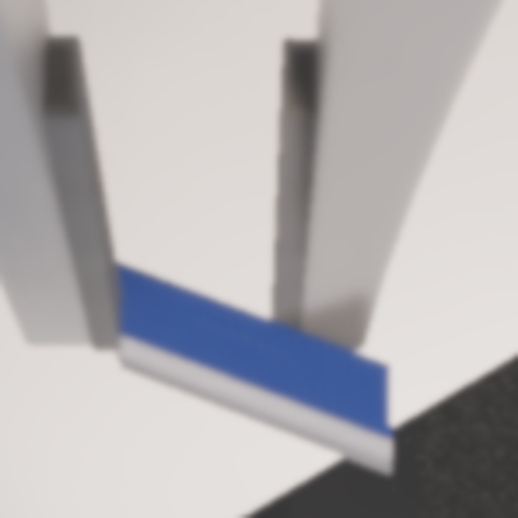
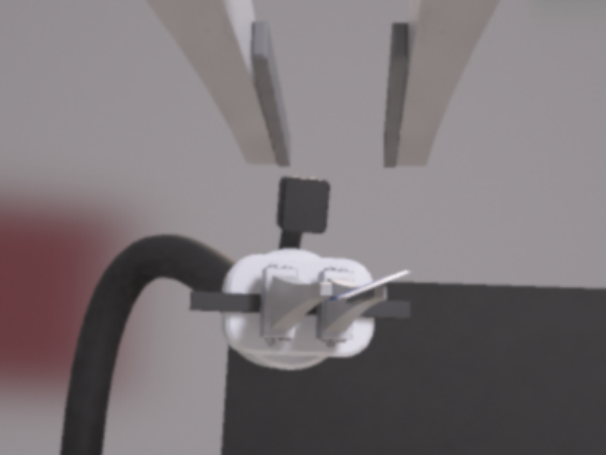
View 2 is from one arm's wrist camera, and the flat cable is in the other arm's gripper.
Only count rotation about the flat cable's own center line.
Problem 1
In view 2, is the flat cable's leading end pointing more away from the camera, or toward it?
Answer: toward
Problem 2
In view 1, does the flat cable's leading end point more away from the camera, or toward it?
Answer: away
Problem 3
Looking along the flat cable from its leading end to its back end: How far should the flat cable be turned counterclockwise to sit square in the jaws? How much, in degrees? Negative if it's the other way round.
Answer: -23
